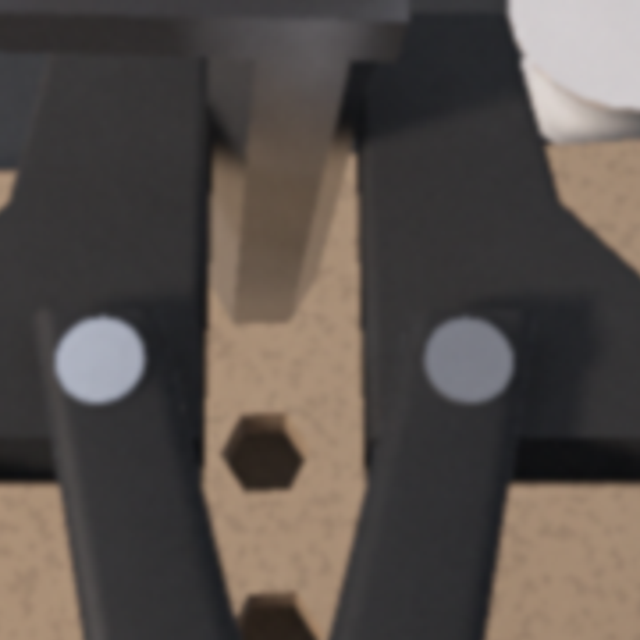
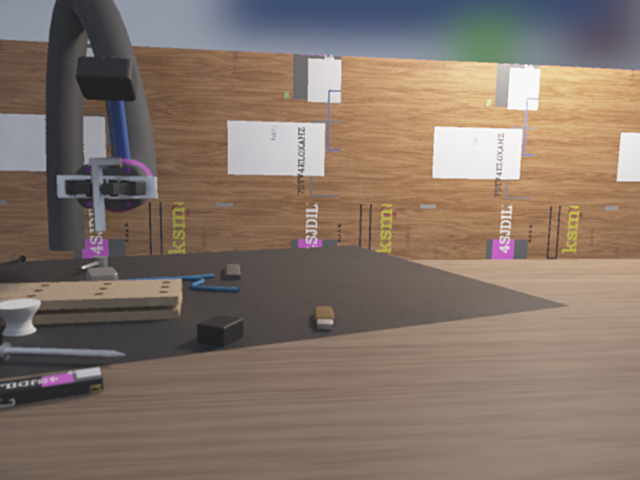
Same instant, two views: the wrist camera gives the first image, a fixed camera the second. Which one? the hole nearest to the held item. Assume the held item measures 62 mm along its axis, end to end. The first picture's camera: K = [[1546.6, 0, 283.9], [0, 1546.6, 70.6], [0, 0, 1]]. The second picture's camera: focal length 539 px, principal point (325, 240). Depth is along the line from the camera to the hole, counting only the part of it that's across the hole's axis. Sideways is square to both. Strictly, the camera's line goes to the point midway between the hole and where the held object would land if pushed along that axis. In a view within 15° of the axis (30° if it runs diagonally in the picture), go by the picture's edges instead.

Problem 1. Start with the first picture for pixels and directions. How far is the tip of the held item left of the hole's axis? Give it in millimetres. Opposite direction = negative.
-0.1

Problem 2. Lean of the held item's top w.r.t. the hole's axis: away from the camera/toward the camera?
Toward

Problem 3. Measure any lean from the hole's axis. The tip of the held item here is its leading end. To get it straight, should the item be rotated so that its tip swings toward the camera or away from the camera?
Toward the camera

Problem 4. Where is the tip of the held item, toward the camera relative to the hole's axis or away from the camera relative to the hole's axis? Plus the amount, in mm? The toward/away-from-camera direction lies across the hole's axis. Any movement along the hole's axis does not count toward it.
0.2 mm away

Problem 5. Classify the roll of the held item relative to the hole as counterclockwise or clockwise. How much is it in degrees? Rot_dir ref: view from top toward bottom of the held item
3° clockwise
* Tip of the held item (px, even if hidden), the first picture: (261, 277)
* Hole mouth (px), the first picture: (265, 451)
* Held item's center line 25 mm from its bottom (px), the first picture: (274, 179)
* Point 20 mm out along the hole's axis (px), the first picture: (263, 393)
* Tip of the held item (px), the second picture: (99, 231)
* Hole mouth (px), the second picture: (102, 288)
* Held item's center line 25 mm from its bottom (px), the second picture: (98, 201)
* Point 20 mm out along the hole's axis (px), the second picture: (101, 265)
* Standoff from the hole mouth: 49.4 mm
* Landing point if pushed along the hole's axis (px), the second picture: (102, 288)
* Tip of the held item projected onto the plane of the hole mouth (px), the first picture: (266, 449)

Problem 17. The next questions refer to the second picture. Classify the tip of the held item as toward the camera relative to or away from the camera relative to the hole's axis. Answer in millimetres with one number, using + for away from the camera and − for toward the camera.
-0.2

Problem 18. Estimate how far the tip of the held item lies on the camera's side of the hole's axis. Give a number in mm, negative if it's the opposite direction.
0.2

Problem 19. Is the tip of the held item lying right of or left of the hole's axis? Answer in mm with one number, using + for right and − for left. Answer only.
-0.2
